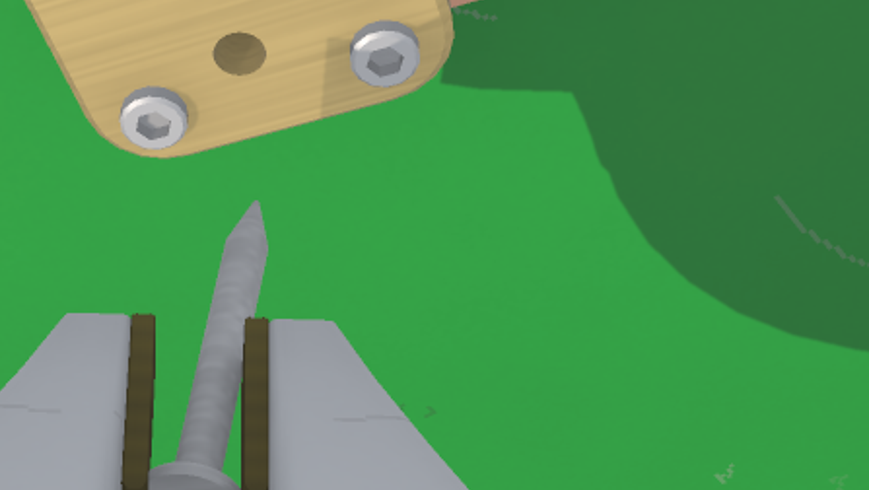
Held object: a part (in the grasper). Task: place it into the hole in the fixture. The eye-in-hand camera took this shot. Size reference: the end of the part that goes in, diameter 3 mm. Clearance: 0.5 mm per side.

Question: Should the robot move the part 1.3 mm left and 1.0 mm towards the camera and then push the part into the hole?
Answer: Not yet. Tilt the part's back end 8° right, pivoting on its tip. Then make that move, and push it straight in.
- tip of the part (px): (256, 202)
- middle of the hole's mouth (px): (239, 54)
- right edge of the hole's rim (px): (266, 54)
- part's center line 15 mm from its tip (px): (223, 354)
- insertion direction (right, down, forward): [0.02, -0.76, 0.65]
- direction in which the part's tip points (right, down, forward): [0.16, -0.75, 0.64]
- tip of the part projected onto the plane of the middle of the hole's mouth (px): (256, 65)
